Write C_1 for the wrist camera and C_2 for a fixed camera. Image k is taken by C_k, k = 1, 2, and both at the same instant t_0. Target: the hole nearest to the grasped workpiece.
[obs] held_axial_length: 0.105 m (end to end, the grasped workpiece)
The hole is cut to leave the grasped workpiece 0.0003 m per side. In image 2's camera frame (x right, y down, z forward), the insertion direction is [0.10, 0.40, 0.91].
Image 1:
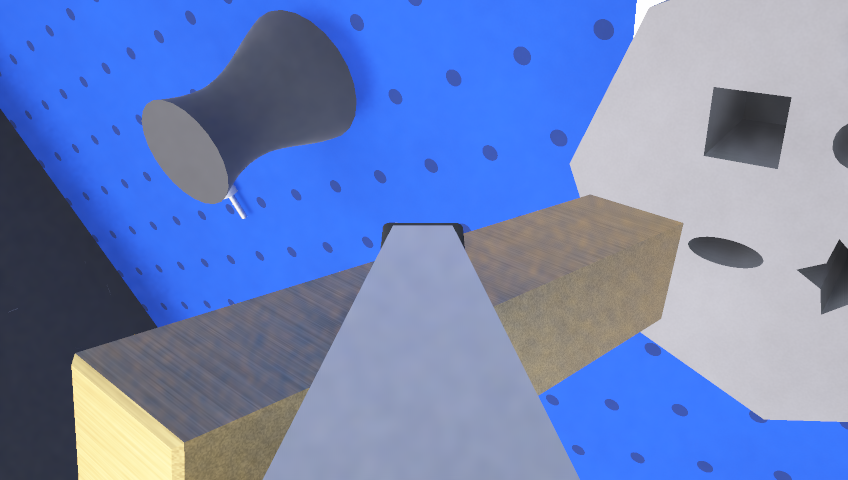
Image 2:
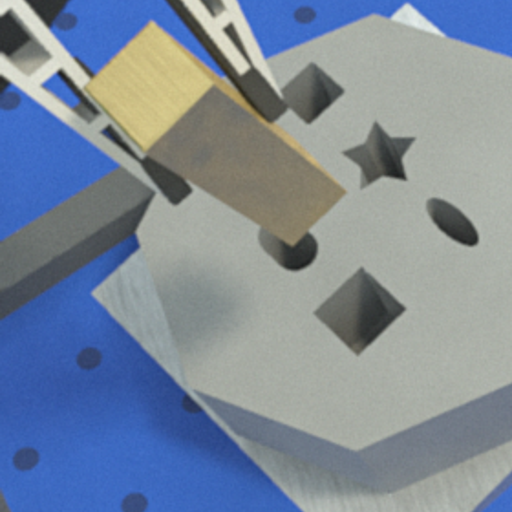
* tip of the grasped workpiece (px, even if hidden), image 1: (627, 254)
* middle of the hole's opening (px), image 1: (745, 127)
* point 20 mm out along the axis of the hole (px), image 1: (724, 148)
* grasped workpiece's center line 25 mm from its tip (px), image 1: (559, 285)
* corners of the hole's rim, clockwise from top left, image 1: (713, 86), (791, 97), (777, 169), (703, 155)
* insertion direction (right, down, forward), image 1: [0.58, -0.38, 0.72]
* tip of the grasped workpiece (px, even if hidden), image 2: (295, 193)
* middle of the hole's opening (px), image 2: (359, 310)
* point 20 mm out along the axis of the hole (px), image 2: (345, 287)
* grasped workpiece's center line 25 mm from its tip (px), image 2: (266, 172)
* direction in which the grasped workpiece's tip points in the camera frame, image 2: [0.14, 0.21, 0.97]
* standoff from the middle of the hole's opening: 84.7 mm
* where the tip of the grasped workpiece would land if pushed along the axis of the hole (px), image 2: (364, 305)
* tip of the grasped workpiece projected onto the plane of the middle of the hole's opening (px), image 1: (745, 135)
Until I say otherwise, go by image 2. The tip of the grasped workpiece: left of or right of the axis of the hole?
right
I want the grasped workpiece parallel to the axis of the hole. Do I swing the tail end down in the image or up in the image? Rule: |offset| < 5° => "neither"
up
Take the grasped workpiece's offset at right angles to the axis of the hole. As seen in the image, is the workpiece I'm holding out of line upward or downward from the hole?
upward
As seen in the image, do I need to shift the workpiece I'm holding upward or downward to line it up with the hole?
downward
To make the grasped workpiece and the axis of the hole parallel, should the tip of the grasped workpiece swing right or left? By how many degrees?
2.2° left
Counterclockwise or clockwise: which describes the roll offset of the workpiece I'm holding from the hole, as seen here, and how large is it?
Clockwise, 2.1°.
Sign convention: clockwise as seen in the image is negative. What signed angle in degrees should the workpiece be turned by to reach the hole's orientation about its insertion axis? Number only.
2.1
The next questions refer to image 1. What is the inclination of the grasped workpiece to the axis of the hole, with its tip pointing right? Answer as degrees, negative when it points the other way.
6.4
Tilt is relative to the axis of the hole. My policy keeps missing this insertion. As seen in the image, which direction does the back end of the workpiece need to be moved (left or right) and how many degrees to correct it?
Right, 6.4 degrees
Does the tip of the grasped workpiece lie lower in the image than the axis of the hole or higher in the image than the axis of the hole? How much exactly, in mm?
2.1 mm lower
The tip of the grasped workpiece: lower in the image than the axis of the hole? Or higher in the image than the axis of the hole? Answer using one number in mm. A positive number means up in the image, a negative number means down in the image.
-2.1
